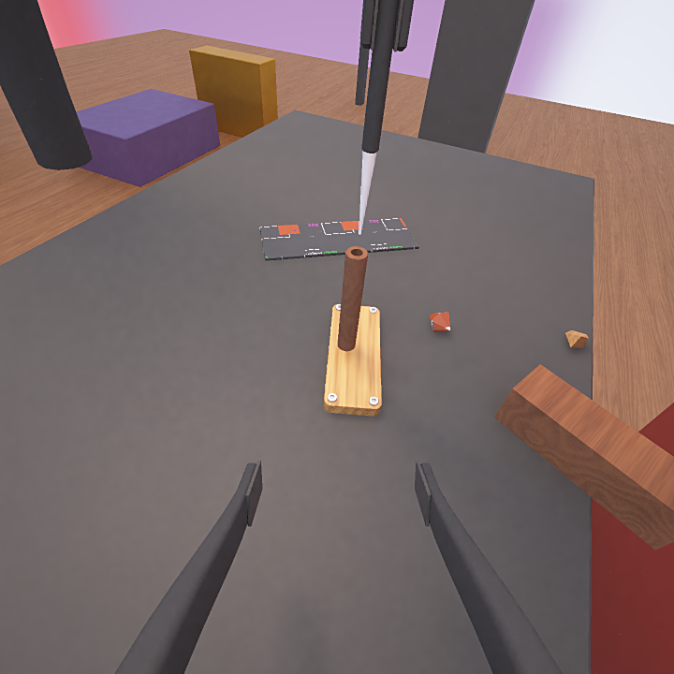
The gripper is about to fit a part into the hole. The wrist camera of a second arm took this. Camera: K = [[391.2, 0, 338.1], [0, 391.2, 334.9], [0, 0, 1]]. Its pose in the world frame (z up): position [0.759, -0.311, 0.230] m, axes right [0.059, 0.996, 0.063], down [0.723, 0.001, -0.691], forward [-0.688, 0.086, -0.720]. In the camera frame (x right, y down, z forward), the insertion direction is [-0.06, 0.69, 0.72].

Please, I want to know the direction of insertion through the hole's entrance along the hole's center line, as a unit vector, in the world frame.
[0.00, 0.00, -1.00]
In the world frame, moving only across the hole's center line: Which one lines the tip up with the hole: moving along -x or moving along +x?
-x
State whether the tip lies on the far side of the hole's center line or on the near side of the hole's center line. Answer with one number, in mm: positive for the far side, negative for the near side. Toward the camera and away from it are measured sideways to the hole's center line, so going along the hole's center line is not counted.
-1.5
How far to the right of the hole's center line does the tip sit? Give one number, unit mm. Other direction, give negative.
0.4
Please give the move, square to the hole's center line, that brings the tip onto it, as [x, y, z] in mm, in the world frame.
[-1.6, -0.2, 0.0]
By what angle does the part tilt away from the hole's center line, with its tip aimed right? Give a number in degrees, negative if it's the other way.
0
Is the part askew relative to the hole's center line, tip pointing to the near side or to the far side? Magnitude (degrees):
4° to the near side
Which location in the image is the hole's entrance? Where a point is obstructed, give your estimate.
(356, 252)
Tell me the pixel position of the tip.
(359, 234)
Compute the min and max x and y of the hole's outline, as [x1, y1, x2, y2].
[350, 248, 363, 256]
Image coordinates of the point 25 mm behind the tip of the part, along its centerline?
(364, 192)
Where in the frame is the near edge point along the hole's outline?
(356, 256)
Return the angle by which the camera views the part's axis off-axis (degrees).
63
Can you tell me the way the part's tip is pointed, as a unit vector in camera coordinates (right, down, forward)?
[-0.08, 0.74, 0.67]
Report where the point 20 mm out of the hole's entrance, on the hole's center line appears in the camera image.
(360, 223)
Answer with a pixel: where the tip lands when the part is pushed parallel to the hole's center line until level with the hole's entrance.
(357, 253)
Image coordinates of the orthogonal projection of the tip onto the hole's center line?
(359, 232)
